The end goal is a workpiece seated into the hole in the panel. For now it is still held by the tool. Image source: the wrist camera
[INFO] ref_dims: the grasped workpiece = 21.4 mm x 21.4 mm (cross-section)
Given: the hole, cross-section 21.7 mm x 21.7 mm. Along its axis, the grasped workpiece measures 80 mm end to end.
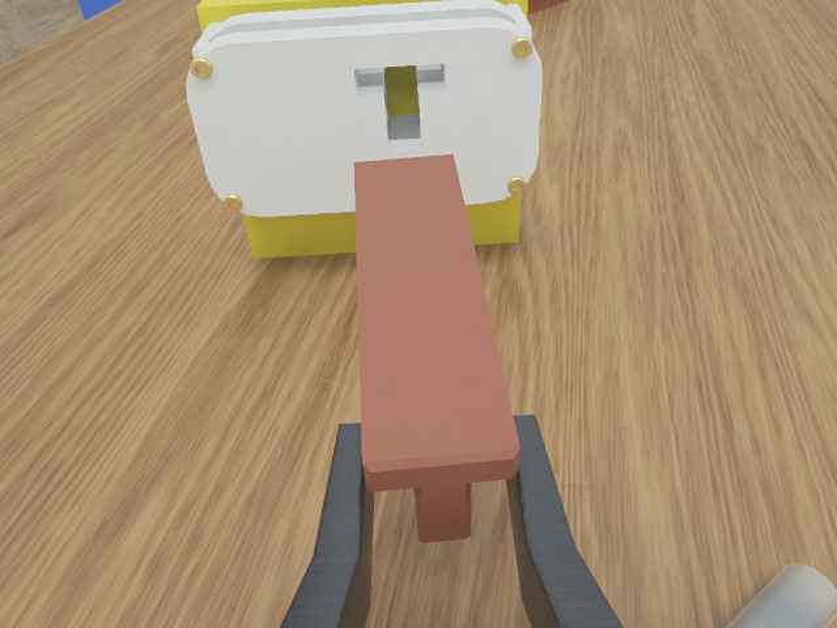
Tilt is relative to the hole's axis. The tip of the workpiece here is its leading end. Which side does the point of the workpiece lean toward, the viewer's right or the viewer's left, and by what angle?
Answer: The viewer's left, 2°

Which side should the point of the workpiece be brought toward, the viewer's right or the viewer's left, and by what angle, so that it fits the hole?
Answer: The viewer's right, 2°

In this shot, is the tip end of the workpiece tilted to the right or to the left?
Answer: It's tilted to the left.

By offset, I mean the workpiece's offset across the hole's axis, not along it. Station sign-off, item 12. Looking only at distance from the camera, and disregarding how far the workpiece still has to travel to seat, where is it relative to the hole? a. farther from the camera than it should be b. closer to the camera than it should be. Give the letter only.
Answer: a

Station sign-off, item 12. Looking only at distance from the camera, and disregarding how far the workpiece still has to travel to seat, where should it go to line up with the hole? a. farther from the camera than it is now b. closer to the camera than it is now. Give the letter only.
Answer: b

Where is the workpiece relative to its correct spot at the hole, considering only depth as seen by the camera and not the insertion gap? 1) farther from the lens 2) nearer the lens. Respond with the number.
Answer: 1

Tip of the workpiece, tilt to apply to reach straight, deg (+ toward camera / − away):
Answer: -5°
